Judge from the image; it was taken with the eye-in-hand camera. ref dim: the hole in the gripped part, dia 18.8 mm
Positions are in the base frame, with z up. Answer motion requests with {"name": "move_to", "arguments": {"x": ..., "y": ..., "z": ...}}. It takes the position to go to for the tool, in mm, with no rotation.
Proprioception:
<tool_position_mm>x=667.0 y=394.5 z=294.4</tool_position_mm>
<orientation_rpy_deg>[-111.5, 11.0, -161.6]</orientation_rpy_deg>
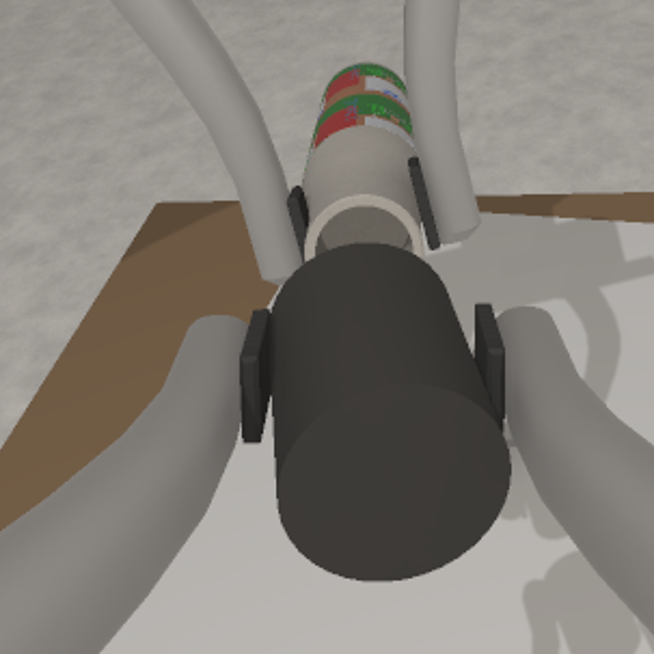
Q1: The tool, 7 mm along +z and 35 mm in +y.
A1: {"name": "move_to", "arguments": {"x": 667.0, "y": 429.5, "z": 301.4}}
